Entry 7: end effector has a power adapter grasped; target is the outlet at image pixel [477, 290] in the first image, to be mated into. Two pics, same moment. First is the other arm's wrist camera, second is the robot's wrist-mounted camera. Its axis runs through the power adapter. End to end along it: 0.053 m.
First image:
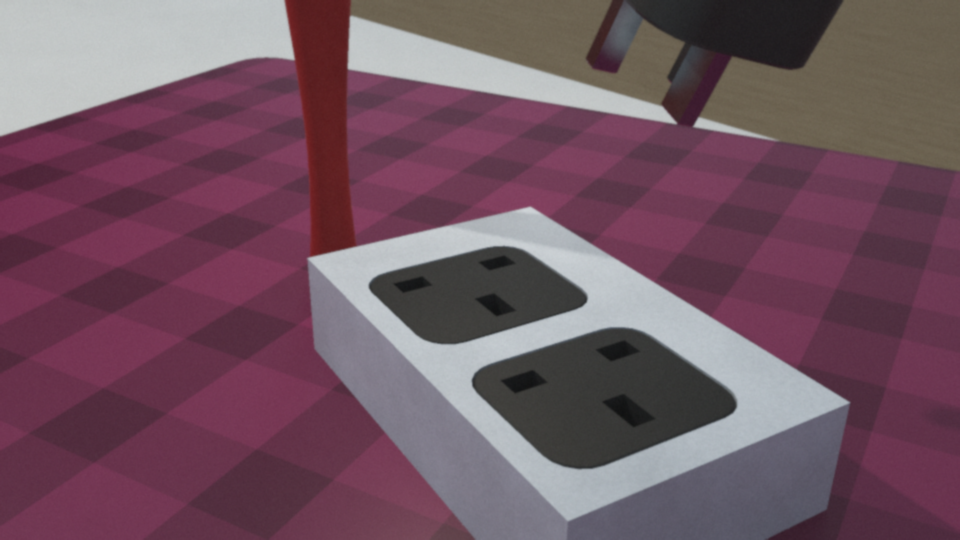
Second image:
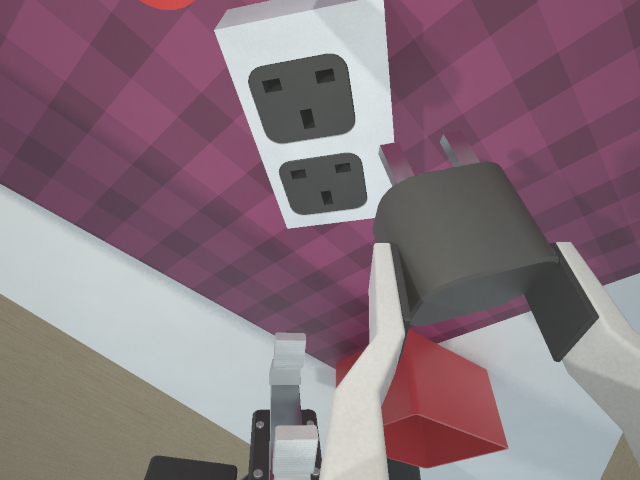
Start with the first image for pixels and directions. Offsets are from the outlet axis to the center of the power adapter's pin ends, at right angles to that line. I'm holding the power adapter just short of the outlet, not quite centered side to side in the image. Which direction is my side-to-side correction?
Leftward.

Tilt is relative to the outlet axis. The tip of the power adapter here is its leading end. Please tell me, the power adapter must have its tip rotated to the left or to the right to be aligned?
To the right.

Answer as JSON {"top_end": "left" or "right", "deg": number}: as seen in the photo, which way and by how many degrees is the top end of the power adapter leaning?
{"top_end": "right", "deg": 21}

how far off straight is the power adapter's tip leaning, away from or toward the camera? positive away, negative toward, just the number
+6°

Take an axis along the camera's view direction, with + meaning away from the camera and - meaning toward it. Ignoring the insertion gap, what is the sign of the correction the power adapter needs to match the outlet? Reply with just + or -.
-

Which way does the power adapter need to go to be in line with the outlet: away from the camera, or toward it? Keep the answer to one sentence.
It needs to go toward the camera.

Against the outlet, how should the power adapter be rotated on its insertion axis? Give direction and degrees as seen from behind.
Anticlockwise 11°

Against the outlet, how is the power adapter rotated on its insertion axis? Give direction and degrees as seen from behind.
Clockwise 11°
